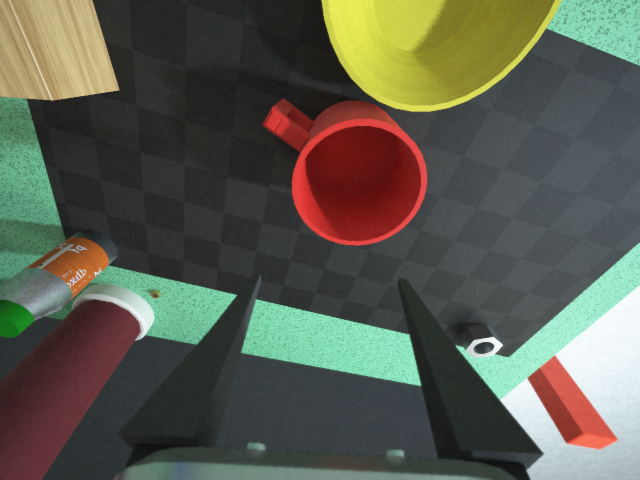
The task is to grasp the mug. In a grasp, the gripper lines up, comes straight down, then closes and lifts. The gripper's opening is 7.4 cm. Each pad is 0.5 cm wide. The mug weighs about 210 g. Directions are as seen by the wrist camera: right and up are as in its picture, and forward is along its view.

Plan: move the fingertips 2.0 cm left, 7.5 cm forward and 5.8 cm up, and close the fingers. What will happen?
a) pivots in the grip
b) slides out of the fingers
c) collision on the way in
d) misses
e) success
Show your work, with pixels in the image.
Open fingertips: (256, 194) and (347, 195)
Their height above the table: 3.6 cm
Way in: clear.
The fingers overlap it by 4.3 cm from their tips.
Width at the pads: 0.8 cm
Once gripped, the pads press on it head-on.
Weight: about 210 g
Center of mass: (347, 161), 3.9 cm horizontally from the middle of where it's gripped
The pads can hold that.
Answer: e

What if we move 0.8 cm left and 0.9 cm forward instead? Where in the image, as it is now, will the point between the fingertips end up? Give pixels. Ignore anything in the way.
(315, 276)
